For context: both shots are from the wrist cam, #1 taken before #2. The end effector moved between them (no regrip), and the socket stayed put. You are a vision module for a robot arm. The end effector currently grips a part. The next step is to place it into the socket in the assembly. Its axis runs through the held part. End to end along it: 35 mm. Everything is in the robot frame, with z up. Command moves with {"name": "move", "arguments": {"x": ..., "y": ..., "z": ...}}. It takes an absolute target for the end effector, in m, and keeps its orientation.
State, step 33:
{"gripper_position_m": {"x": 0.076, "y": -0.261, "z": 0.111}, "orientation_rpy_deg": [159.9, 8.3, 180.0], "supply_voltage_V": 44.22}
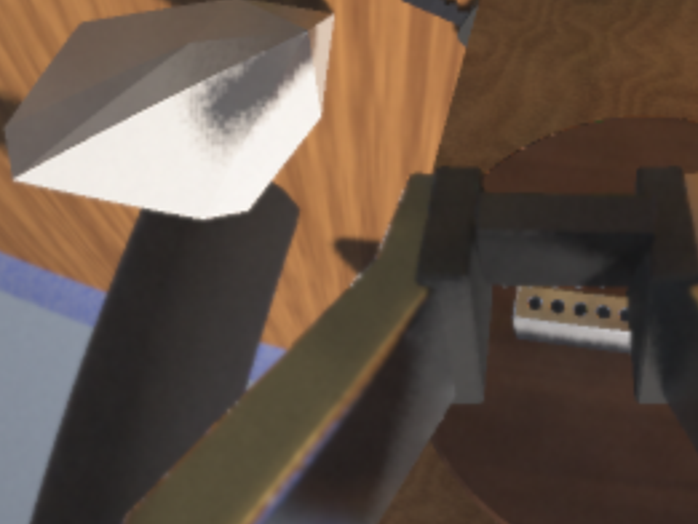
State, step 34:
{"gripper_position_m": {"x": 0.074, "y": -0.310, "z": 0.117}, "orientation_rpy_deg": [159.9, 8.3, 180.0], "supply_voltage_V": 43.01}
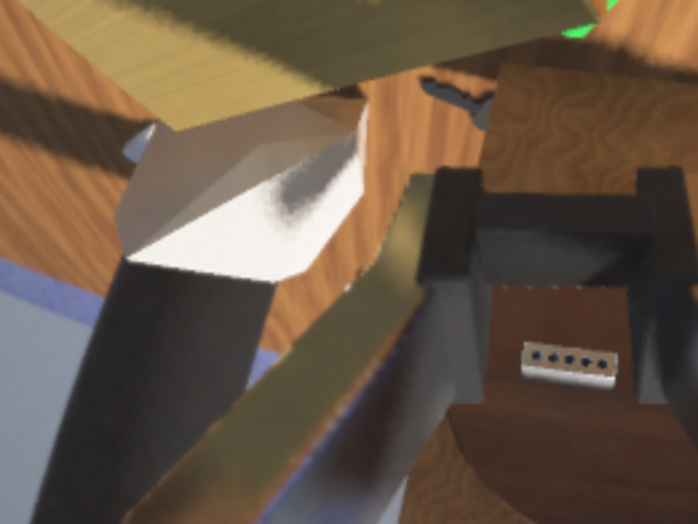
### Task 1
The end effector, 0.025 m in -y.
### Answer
{"name": "move", "arguments": {"x": 0.074, "y": -0.335, "z": 0.117}}
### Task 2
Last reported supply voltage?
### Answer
43.01 V
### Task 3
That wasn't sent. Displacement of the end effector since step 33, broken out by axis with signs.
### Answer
{"x": -0.002, "y": -0.049, "z": 0.006}
